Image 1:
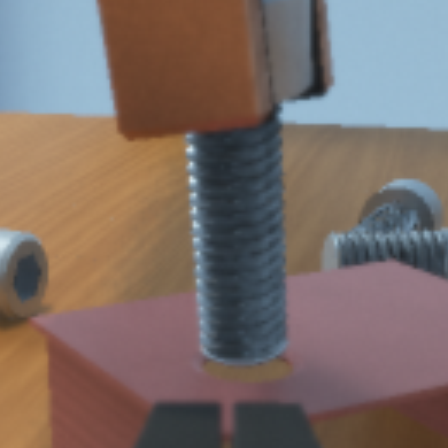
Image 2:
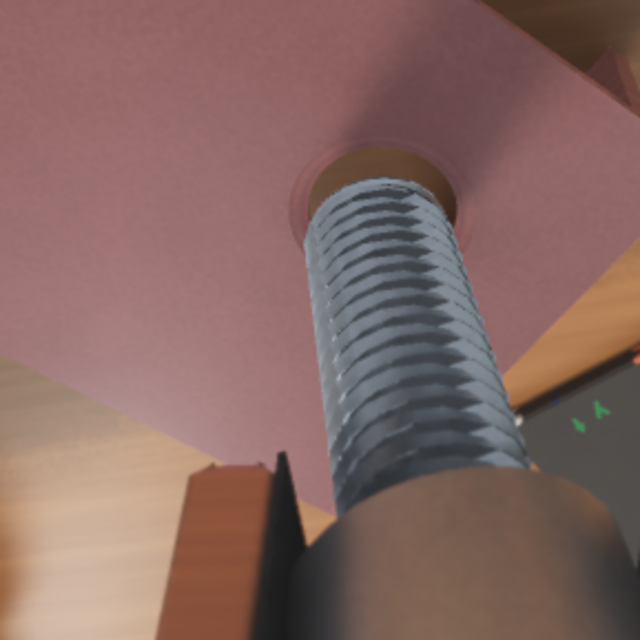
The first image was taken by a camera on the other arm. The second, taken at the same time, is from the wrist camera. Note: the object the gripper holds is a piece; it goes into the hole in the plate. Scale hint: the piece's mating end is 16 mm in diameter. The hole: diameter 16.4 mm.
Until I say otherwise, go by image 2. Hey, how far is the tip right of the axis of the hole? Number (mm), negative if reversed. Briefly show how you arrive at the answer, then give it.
Tip at x=377, y=235, hole at x=382, y=216
Gap along the axis ≈ 2.4 mm
Pushed straight in, it lands at x=378, y=223
Its miss has a component of 3.0 px left
Scale that way ≈ 9.16 px/mm
Offset = 3.0 / 9.16 = 0.3 mm
So: -0.3

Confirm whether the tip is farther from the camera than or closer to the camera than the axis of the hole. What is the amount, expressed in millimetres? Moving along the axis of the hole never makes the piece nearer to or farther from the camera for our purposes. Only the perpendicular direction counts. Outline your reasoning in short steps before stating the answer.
Image 2: tip at x=377, y=235, hole at x=382, y=216
Image 1: tip at x=244, y=347, hole at x=247, y=361
Let g be the gap along the axis, d the offset away from image 2's camera, and s the offset to the right in image 2
s ≈ -0.3 mm
In image 2 it looks 2.1 mm out along the axis: 0.54 g + 0.84 d = 2.1
In image 1 it looks 2.5 mm out along the axis: 0.94 g + 0.16 d - 0.3 s = 2.5
Solving: g = 2.4 mm, d = 1.0 mm
So: farther, 1.0 mm

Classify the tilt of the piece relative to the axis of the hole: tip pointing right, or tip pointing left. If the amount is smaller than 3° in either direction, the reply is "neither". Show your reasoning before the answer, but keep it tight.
Tip at x=377, y=235
30 mm back along its center line: x=422, y=434
If it were straight, that would be at x=358, y=435
The difference has a component of 63.2 px right
At about 12.01 px/mm, that's 63.2 / 12.01 = 5.3 mm
Its rear end leans asin(5.3 / 30) = 10° that way, so its tip points left
So: left
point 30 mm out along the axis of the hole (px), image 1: x=253, y=191
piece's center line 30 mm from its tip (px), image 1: x=236, y=184
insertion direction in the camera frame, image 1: [0.00, 0.89, 0.45]
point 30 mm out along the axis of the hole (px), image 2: x=365, y=406
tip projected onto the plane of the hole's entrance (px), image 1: x=243, y=359

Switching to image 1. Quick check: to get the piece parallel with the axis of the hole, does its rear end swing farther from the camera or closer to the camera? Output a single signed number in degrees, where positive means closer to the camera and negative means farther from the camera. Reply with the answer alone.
-9

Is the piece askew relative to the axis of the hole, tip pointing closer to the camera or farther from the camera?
farther
